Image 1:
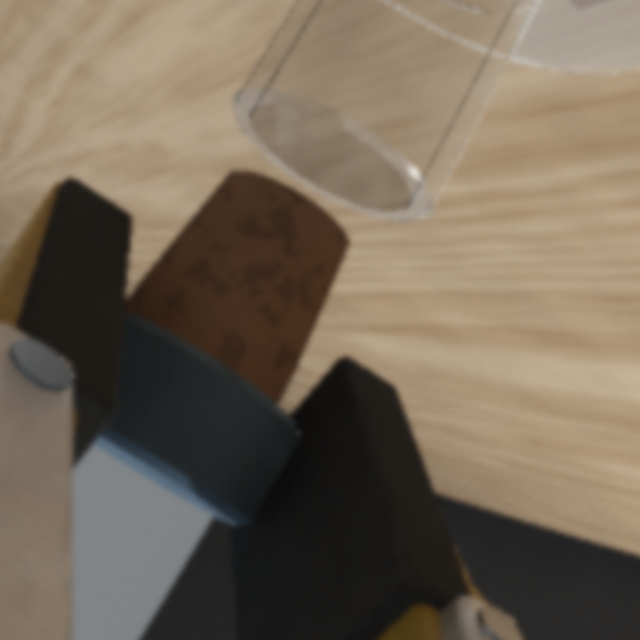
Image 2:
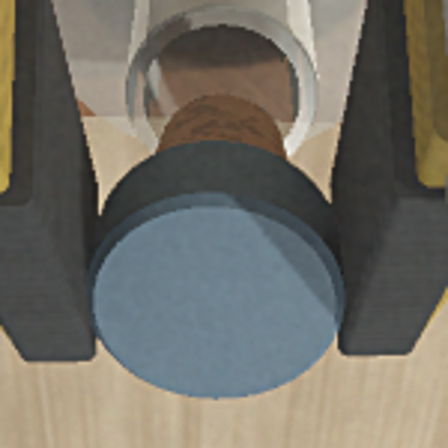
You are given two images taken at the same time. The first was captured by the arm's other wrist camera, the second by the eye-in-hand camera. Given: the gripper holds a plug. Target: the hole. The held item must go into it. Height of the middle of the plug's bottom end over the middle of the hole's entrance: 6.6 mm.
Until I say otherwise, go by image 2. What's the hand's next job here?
Shift the plug 3.6 mm nearer to the camera. Then guide it straight in.
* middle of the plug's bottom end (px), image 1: x=287, y=212
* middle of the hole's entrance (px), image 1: x=329, y=160
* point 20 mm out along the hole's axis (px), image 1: x=238, y=315
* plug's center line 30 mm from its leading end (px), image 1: x=145, y=444
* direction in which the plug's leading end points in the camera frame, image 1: [0.52, -0.83, 0.22]
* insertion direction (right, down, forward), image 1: [0.51, -0.84, 0.19]
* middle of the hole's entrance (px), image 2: x=222, y=100
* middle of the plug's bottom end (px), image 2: x=222, y=152
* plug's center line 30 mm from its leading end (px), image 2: x=215, y=296
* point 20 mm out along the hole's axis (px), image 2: x=222, y=187
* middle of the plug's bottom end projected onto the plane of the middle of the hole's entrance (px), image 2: x=222, y=125
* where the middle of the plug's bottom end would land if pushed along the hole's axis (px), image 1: x=315, y=164
